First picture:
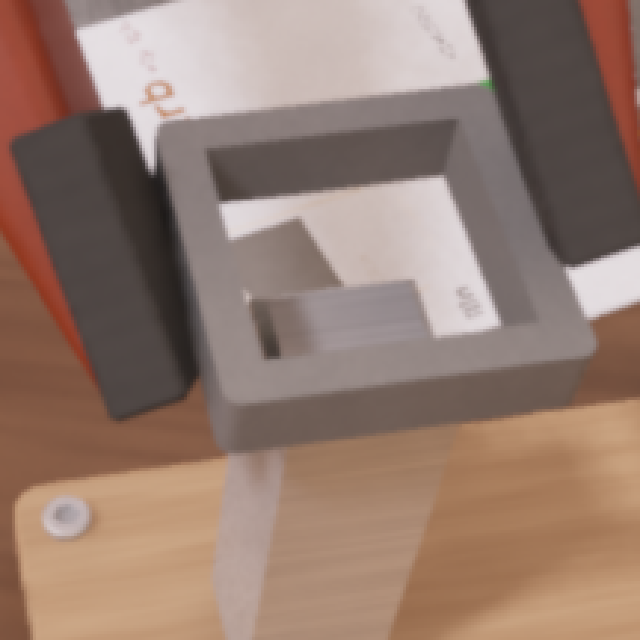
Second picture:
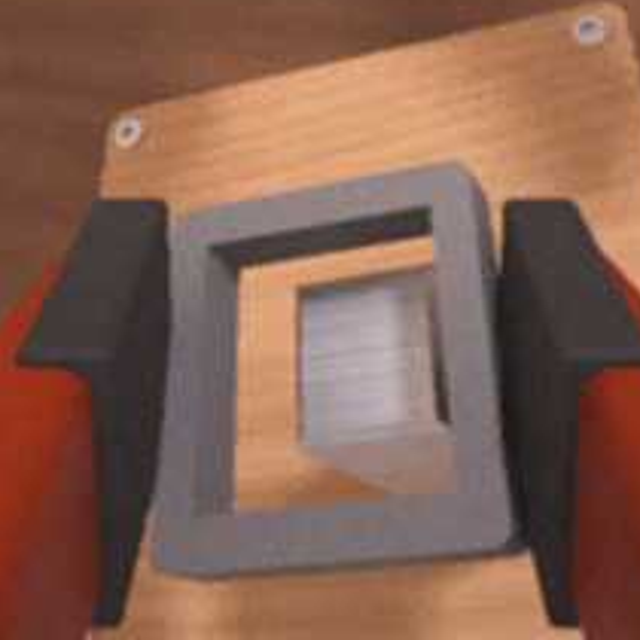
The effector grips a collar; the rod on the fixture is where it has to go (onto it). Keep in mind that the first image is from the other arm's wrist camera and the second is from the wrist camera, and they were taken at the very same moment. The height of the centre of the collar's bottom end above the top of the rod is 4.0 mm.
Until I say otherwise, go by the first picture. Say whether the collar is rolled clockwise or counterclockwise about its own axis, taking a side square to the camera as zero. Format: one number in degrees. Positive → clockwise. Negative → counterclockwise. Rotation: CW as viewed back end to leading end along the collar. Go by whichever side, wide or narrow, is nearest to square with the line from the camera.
-24
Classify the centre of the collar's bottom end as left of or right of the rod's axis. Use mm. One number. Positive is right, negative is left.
-1.1
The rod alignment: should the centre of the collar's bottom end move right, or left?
Right
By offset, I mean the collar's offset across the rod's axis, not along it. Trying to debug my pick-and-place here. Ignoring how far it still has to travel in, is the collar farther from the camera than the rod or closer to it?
Farther
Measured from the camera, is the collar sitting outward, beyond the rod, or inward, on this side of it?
Outward
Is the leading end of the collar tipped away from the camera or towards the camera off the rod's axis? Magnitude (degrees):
0°
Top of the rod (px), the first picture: (355, 348)
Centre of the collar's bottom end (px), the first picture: (354, 289)
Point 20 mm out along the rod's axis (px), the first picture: (394, 176)
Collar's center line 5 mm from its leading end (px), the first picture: (363, 248)
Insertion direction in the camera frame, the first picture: [-0.02, 0.54, 0.84]
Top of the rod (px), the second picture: (364, 350)
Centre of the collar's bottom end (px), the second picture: (348, 374)
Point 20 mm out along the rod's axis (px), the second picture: (267, 282)
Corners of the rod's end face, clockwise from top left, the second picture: (301, 291), (423, 271), (435, 417), (302, 433)
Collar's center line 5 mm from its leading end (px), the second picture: (325, 359)
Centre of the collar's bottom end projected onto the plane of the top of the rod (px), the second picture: (365, 385)
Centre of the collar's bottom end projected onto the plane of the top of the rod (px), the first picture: (347, 320)
